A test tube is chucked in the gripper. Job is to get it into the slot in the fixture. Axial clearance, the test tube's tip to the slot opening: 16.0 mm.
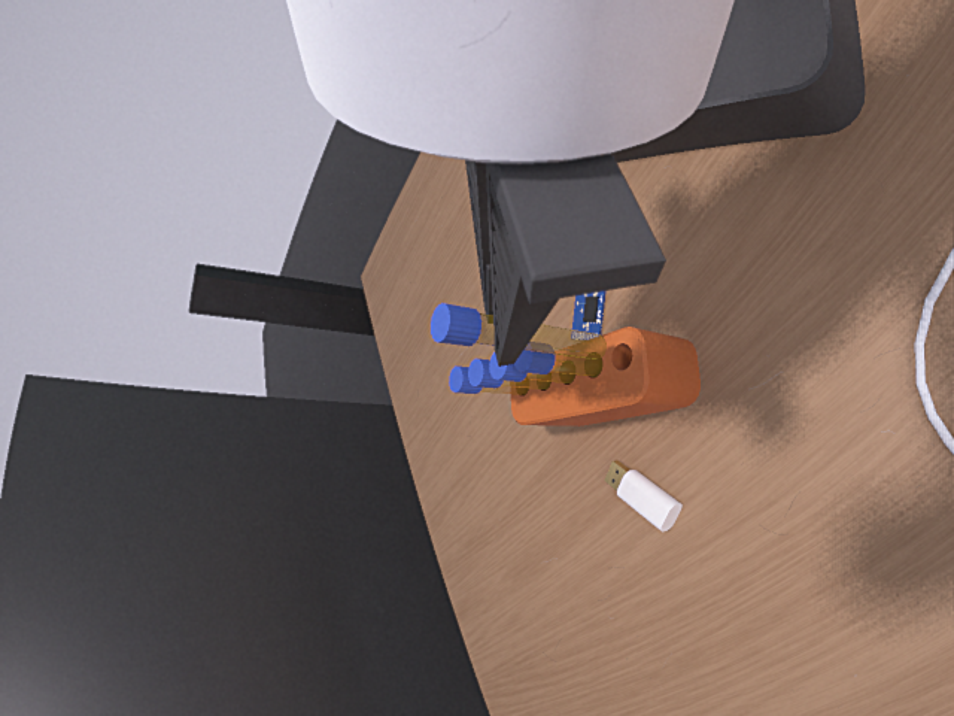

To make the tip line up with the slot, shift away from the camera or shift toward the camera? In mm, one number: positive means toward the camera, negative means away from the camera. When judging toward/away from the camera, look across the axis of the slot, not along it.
-1.0
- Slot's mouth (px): (621, 356)
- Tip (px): (598, 347)
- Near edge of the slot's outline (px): (632, 358)
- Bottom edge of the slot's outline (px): (619, 370)
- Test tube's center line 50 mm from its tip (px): (495, 331)
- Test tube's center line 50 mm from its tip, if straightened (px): (495, 331)
